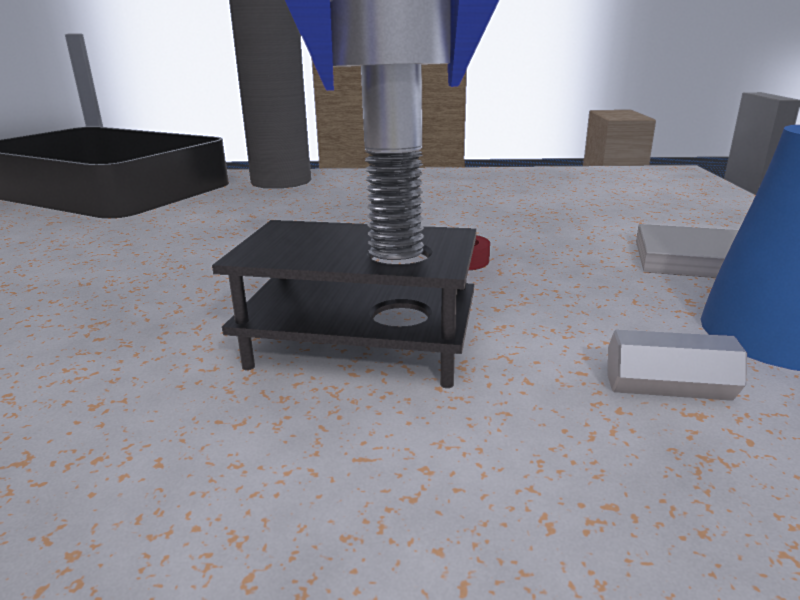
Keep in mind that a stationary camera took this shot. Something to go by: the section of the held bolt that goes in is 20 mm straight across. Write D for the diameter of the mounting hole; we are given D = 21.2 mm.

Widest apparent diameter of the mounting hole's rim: 58 px
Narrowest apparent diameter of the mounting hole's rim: 20 px
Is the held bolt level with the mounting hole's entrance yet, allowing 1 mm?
Yes
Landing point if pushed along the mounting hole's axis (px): (396, 254)
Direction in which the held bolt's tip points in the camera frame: [0.02, 0.93, 0.36]
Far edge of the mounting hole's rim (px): (399, 242)
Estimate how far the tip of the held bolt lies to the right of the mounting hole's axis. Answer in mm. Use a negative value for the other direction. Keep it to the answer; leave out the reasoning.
-1.2
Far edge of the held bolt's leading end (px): (396, 245)
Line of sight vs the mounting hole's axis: 70°
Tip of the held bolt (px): (396, 252)
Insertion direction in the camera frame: [0.02, 0.91, 0.42]
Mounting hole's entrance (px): (399, 252)
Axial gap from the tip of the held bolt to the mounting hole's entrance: 0.8 mm
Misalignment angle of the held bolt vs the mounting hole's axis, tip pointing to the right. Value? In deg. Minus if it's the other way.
0
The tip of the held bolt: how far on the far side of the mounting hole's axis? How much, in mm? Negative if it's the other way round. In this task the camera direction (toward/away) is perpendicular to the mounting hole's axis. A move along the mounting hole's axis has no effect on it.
-2.5
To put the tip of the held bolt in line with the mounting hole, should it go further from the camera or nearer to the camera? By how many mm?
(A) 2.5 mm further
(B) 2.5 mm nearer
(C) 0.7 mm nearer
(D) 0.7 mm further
A
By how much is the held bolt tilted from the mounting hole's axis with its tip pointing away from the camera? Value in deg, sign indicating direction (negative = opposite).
-4
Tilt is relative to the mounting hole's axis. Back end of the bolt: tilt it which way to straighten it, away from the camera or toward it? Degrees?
Toward the camera, 4°
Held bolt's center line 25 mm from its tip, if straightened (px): (394, 183)
